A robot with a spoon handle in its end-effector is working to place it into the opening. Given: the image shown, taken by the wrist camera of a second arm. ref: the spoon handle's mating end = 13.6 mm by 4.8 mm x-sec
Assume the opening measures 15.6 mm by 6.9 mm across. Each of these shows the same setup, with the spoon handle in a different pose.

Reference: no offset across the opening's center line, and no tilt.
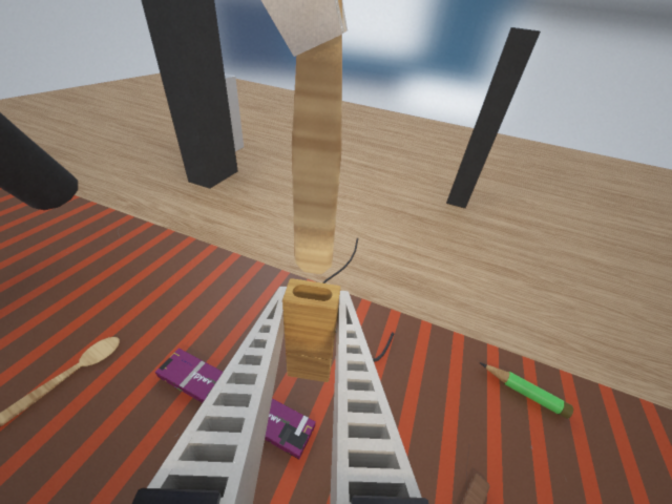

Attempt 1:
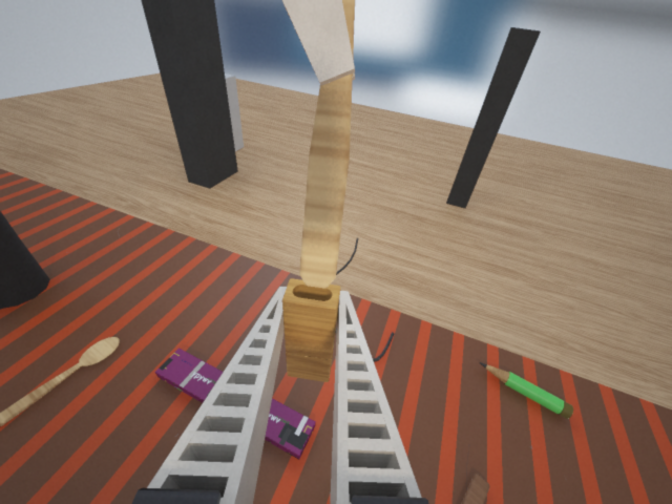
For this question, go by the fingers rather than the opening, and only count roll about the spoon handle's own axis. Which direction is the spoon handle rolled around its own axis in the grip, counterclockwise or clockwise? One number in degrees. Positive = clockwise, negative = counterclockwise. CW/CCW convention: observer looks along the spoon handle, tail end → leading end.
1

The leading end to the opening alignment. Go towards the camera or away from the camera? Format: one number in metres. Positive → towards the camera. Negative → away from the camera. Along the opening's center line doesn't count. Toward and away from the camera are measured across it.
-0.0023

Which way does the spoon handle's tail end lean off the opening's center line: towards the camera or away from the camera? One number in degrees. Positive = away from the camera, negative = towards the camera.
24

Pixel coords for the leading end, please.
(316, 285)

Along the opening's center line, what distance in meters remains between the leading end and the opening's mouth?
0.0066 m

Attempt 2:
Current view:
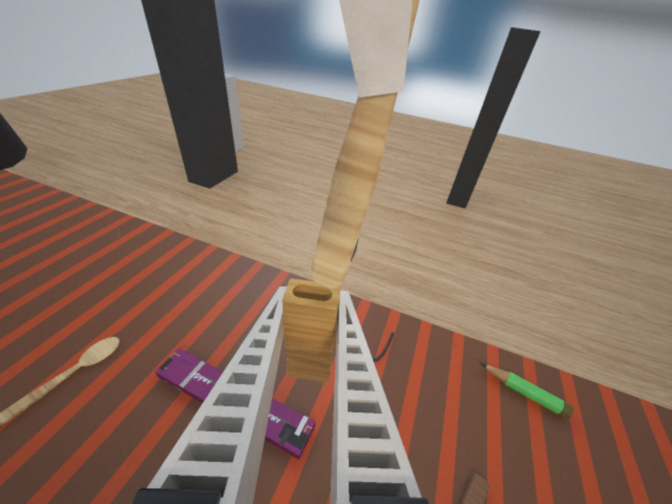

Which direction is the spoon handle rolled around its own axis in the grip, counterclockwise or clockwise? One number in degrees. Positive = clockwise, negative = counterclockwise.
11

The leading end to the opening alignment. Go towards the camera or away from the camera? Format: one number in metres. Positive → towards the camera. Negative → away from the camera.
0.0018

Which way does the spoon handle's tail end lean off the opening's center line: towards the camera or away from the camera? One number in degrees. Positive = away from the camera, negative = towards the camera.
5

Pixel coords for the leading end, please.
(324, 284)

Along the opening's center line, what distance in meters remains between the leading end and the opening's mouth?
0.0032 m

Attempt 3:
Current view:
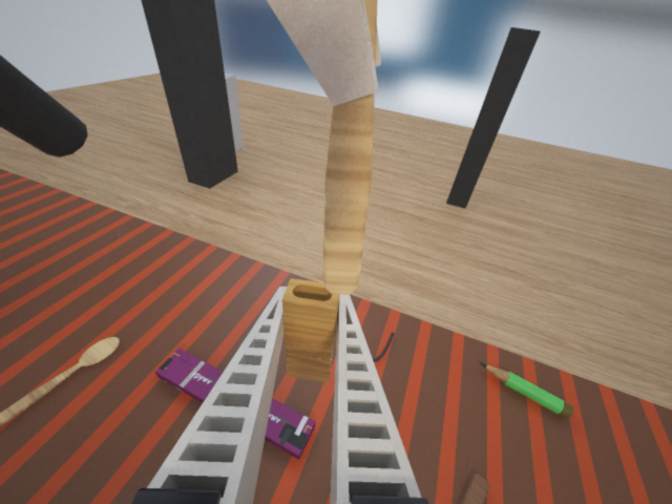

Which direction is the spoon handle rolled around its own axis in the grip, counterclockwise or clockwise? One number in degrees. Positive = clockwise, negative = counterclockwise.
-6

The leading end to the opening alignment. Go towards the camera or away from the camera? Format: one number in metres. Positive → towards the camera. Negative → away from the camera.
-0.0015

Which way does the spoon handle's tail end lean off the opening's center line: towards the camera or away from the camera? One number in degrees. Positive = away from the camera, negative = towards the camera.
4

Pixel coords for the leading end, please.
(340, 291)

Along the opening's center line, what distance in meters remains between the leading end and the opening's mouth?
0.0033 m
